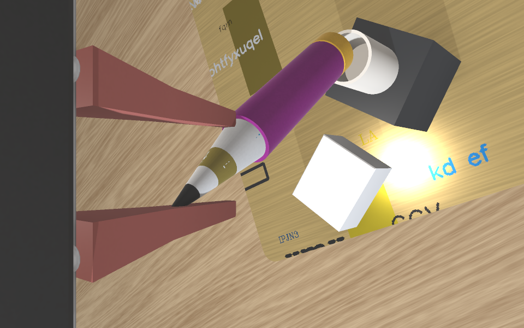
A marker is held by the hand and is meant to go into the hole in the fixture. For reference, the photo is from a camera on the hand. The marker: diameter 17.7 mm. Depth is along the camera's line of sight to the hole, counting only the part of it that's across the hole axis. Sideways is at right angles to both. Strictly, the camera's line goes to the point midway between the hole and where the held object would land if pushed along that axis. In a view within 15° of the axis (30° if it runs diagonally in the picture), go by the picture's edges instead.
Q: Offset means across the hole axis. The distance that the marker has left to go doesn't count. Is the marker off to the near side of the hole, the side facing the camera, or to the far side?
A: far
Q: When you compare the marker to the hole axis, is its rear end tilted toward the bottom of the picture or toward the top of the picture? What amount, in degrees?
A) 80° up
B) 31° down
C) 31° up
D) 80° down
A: B
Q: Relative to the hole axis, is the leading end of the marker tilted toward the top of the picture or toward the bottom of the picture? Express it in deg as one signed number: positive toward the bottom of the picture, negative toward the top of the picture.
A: -31
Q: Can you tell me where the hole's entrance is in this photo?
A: [345, 57]
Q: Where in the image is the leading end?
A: [334, 51]
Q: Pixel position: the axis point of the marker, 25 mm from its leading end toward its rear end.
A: [307, 78]
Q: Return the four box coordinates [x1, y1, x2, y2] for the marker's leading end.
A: [317, 33, 351, 69]
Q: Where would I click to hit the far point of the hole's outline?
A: [326, 49]
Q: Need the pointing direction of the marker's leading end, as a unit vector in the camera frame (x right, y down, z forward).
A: [0.52, -0.57, 0.63]
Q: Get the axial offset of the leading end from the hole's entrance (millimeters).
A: 9
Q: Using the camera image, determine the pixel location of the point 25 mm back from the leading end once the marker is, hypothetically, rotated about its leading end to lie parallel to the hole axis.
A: [301, 37]
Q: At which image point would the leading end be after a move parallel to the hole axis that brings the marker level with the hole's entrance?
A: [344, 56]
